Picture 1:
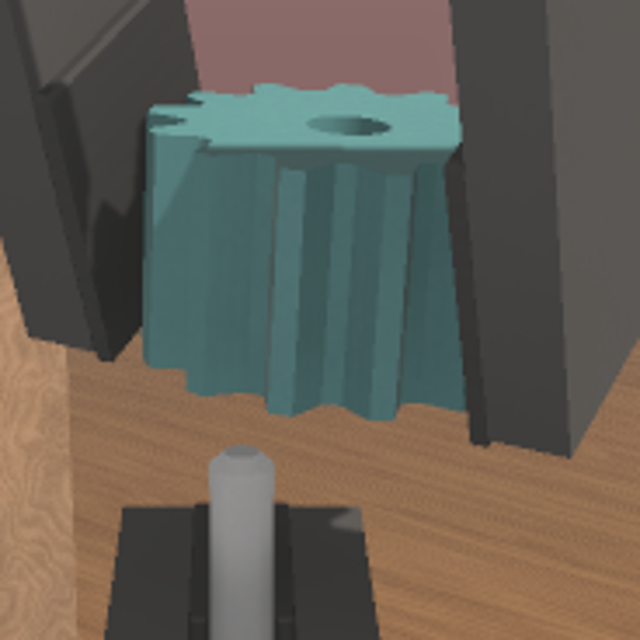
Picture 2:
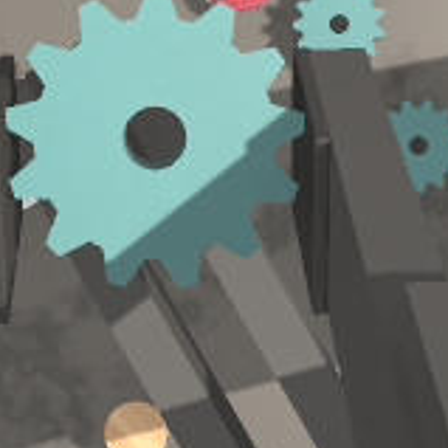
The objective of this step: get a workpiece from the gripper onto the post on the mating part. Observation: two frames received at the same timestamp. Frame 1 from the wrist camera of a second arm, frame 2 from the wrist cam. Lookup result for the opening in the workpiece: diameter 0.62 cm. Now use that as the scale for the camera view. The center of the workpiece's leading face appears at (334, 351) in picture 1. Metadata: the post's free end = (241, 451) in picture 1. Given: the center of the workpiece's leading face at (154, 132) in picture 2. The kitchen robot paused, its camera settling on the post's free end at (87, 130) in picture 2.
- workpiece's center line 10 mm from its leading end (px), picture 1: (342, 222)
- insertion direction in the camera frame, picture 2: [0.03, 0.02, 1.00]
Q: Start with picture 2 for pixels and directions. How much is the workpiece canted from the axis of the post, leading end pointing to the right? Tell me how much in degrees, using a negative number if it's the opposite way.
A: -3
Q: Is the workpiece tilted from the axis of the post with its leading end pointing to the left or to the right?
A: left
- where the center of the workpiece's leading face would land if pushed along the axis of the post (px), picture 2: (158, 130)
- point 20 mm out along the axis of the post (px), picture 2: (70, 136)
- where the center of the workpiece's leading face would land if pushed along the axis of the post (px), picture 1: (332, 470)
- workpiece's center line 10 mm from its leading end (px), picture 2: (154, 135)
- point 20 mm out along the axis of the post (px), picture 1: (241, 201)
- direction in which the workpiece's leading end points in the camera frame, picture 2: [-0.01, 0.02, 1.00]
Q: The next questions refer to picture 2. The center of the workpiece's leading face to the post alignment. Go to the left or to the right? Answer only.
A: left
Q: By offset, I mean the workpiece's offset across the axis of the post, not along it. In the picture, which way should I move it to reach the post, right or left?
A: left
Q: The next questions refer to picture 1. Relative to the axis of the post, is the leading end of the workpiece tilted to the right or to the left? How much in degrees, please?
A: 2° left
